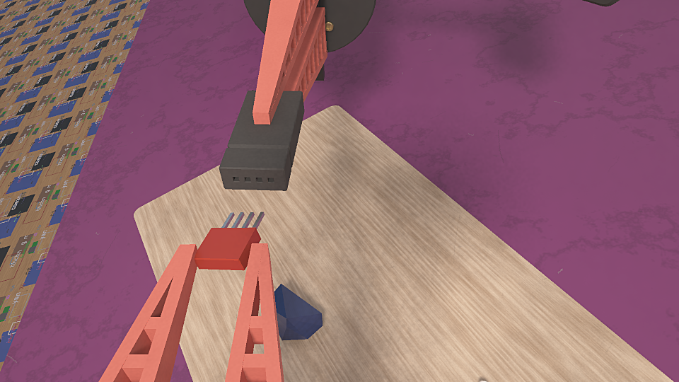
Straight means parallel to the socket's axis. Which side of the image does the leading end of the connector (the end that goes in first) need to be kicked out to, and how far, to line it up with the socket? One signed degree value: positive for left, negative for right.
11°
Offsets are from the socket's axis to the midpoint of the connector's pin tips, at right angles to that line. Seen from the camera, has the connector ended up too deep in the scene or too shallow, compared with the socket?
Too deep
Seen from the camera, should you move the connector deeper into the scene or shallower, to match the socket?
Shallower
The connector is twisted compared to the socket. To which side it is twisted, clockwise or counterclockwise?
Counterclockwise
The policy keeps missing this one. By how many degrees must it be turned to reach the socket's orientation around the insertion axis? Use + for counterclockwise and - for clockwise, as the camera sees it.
-13°
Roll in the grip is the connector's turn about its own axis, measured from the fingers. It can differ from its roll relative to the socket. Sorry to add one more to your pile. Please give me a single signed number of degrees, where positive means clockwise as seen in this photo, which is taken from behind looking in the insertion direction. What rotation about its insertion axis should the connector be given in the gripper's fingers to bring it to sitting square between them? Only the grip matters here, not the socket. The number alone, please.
13
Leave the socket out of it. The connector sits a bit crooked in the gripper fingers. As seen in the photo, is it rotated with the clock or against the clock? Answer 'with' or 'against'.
against
